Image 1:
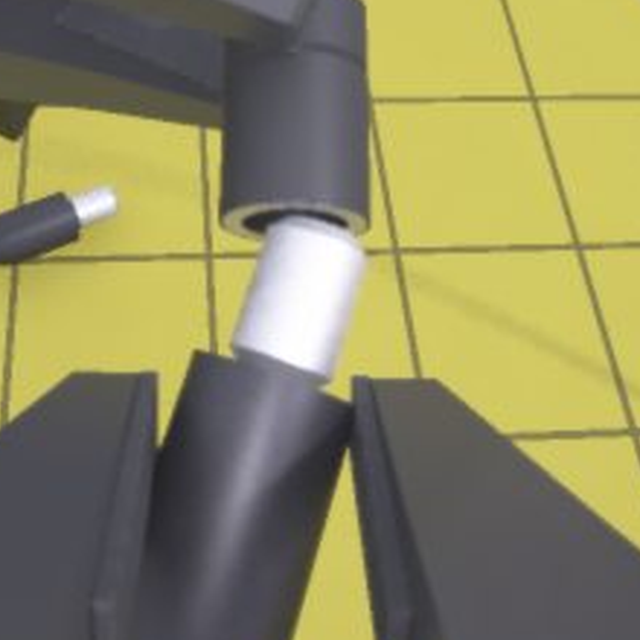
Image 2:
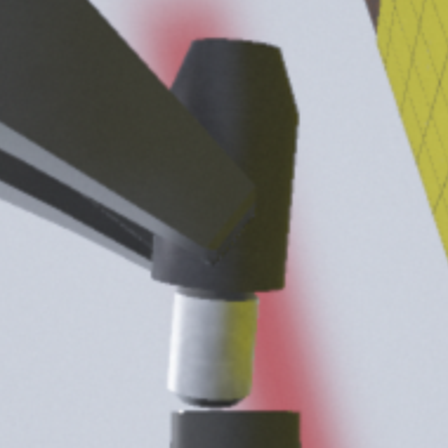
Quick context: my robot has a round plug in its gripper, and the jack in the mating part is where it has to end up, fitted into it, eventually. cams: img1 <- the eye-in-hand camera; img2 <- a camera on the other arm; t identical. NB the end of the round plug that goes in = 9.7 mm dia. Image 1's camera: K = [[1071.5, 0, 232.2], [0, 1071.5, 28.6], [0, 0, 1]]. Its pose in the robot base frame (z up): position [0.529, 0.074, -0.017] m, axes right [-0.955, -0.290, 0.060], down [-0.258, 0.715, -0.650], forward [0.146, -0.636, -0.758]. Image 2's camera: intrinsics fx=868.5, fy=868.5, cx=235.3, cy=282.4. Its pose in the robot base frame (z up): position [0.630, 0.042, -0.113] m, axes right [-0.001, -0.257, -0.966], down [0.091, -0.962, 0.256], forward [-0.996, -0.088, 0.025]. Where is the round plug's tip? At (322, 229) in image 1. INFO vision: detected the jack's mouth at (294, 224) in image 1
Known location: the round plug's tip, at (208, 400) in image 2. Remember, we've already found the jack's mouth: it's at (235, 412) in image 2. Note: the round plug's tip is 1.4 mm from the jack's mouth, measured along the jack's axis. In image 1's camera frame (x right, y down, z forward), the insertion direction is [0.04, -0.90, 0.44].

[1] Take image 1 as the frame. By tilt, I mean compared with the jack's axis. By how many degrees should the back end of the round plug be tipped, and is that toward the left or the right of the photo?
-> 17.3°, toward the right.
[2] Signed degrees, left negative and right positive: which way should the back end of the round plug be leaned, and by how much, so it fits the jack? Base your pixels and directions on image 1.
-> +17.3°
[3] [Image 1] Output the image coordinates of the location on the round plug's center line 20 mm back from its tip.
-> (253, 448)
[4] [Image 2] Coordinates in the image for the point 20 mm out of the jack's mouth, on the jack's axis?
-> (235, 240)
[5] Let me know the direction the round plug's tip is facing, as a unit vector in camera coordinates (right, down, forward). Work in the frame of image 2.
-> [-0.08, 0.99, 0.12]
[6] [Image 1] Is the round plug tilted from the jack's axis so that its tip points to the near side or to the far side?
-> Near side
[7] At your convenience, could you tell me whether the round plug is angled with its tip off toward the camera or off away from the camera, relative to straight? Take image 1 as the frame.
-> Toward
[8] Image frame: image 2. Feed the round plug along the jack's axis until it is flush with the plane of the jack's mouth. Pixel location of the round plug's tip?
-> (208, 412)
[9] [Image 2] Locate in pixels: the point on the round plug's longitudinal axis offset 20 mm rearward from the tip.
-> (222, 229)
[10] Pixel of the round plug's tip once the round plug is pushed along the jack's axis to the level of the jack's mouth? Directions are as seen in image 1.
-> (322, 215)
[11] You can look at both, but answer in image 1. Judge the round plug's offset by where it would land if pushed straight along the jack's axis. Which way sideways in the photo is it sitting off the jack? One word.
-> right
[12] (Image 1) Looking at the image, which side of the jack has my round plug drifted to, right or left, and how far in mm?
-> Right, 3 mm
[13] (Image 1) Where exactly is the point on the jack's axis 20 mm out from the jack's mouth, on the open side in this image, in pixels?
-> (292, 445)
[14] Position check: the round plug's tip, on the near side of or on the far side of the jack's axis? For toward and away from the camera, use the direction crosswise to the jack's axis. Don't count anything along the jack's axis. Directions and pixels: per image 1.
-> Near side
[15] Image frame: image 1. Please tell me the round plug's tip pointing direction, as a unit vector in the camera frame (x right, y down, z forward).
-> [0.33, -0.88, 0.34]
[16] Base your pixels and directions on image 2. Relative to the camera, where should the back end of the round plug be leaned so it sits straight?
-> Away from the camera
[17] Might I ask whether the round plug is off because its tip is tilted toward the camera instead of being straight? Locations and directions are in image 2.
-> No
